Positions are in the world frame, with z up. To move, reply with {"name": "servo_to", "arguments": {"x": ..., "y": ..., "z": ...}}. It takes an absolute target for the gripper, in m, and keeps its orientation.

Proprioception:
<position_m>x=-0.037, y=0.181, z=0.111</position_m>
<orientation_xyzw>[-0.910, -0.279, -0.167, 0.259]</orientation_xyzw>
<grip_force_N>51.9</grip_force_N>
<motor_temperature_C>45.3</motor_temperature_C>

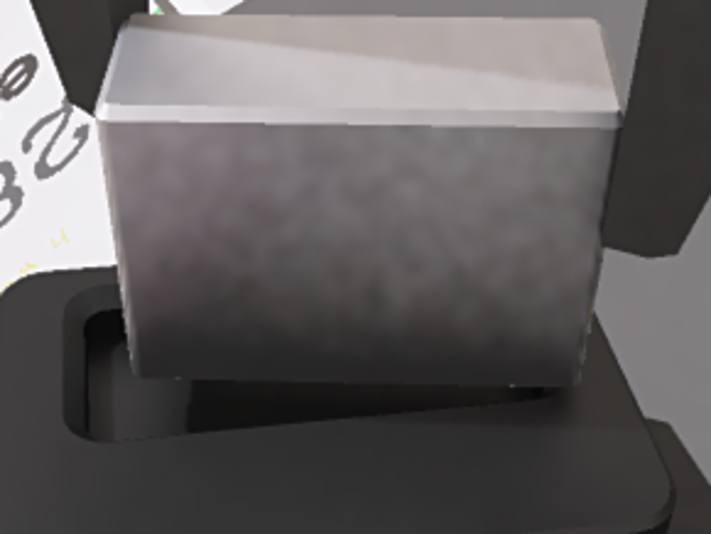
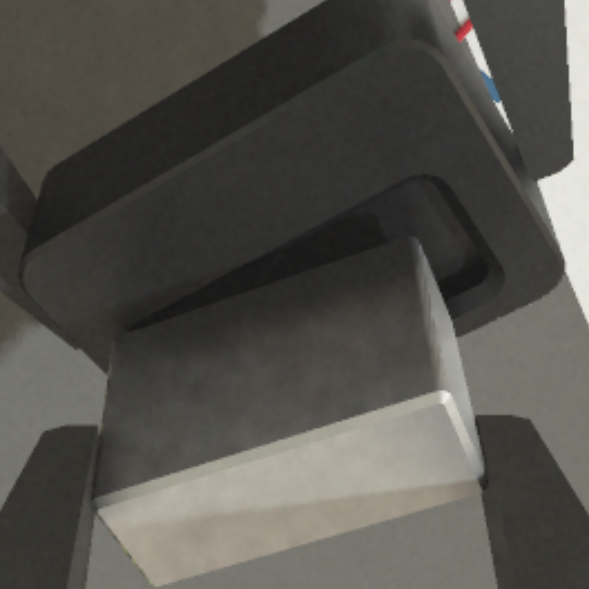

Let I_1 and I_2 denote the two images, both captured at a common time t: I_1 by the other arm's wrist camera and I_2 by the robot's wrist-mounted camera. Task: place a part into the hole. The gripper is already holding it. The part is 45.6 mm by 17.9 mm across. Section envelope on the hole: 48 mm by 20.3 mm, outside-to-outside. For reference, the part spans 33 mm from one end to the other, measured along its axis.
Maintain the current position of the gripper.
{"name": "servo_to", "arguments": {"x": -0.037, "y": 0.181, "z": 0.111}}
